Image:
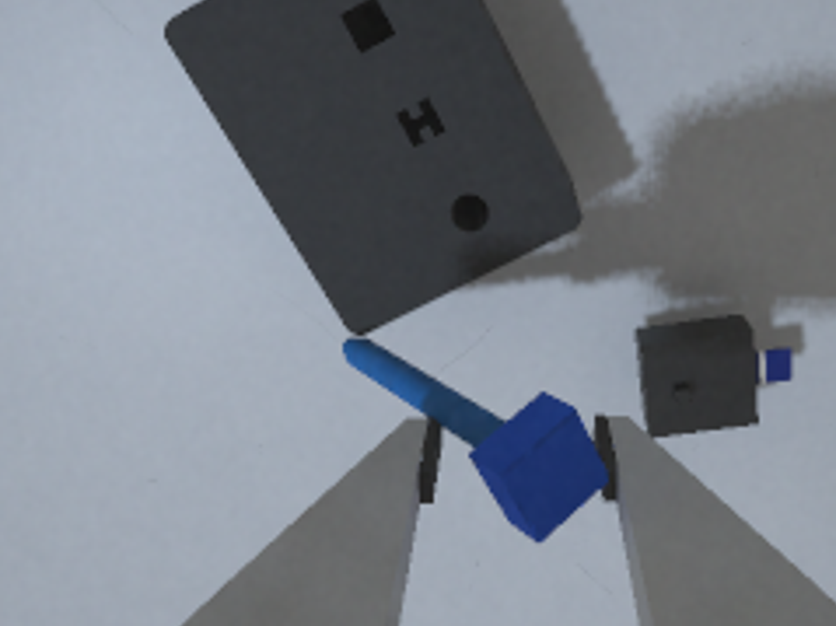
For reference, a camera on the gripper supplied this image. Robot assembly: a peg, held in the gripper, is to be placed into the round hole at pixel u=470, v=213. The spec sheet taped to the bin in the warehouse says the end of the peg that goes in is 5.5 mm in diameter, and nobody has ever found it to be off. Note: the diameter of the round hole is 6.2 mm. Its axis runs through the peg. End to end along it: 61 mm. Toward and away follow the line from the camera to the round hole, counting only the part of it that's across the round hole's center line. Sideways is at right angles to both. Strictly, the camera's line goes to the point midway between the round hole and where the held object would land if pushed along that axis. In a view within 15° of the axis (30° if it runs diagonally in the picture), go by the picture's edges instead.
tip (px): (351, 347)
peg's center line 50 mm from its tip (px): (509, 446)
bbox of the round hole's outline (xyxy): [451, 194, 488, 231]
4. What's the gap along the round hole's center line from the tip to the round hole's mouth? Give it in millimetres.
Hard to tell when looking along the axis: roughly 0 to 9 mm. A look from the side would help.
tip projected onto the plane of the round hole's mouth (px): (352, 344)
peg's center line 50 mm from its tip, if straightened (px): (289, 488)
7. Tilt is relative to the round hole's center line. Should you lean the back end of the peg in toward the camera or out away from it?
away
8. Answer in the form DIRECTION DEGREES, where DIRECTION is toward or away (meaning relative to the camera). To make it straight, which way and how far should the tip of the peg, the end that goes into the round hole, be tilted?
toward 15
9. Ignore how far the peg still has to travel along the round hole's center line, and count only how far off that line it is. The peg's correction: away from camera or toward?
Toward the camera.
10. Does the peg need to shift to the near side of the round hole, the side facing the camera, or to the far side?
near
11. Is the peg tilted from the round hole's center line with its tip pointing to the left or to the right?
left
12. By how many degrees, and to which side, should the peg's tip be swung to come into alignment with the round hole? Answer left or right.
30 degrees, right
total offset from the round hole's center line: 31.1 mm
